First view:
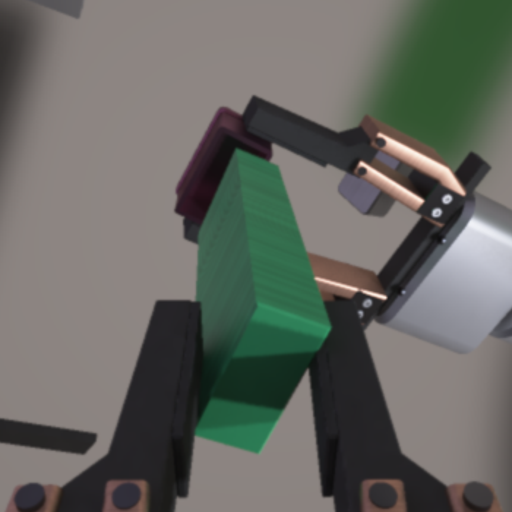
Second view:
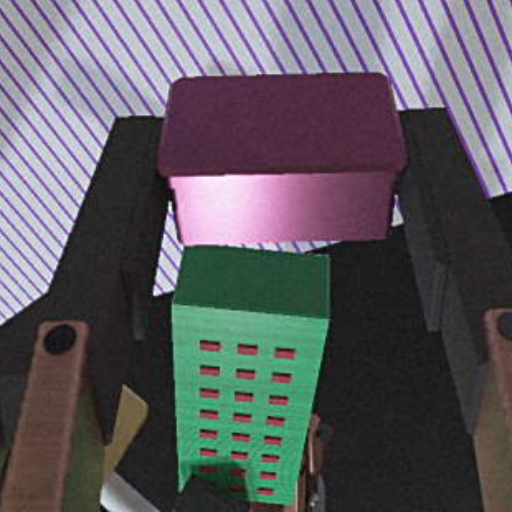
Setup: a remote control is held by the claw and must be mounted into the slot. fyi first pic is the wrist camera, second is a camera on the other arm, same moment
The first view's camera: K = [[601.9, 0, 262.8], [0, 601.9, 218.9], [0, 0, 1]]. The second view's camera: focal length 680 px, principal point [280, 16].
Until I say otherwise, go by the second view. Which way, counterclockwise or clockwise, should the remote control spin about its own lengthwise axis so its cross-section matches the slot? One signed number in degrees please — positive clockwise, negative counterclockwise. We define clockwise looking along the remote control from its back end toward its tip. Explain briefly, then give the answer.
Across its tip, its midline runs from [180, 270] to [327, 284]
Matched to the slot, that would run from [179, 275] to [326, 279]
So it's rolled about 5° counterclockwise
Answer: 5

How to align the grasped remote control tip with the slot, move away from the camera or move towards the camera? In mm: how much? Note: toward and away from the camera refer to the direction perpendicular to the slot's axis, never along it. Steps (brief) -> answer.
The second view: tip at [253, 277], slot at [283, 193]
The first view: tip at [237, 199], slot at [222, 183]
Let g be the gap along the axis, d the offset away from the second view's camera, and s the offset to the right in the second view
s ≈ -7.8 mm
In the second view it looks 19.6 mm out along the axis: 0.63 g - 0.77 d - 0.03 s = 19.6
In the first view it looks 6.2 mm across the axis (right is positive): -0.9 d - 0.44 s = 6.2
Solving: g = 27.0 mm, d = -3.1 mm
Answer: away, 3.1 mm

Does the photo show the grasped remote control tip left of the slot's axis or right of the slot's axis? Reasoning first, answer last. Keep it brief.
Tip at [253, 277], slot at [283, 193]
Gap along the axis ≈ 26.7 mm
Pushed straight in, it lands at [248, 206]
Its miss has a component of 35.1 px left
Scale that way ≈ 4.49 px/mm
Offset = 35.1 / 4.49 = 7.8 mm
Answer: left

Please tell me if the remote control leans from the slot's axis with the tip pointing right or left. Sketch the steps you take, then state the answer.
Tip at [253, 277]
50 mm back along its center line: [245, 380]
If it were straight, that would be at [261, 378]
The difference has a component of 15.5 px left
At about 3.49 px/mm, that's 15.5 / 3.49 = 4.4 mm
Its back end leans asin(4.4 / 50) = 5° that way, so its tip points right
Answer: right

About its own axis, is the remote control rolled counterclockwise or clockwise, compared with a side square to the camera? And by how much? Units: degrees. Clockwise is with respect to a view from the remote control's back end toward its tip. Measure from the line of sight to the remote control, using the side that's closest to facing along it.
counterclockwise, 1°

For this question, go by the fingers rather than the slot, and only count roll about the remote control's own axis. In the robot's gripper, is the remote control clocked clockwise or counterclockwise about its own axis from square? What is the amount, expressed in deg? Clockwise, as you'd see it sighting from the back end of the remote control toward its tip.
clockwise, 24°
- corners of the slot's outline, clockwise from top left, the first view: [222, 131], [267, 154], [222, 230], [179, 210]
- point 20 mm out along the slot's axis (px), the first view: [221, 203]
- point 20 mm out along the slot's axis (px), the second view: [284, 247]
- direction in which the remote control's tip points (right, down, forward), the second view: [0.07, -0.81, -0.58]
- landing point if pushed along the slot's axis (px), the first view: [238, 172]

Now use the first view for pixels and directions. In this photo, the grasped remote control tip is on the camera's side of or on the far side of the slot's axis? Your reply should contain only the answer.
camera's side
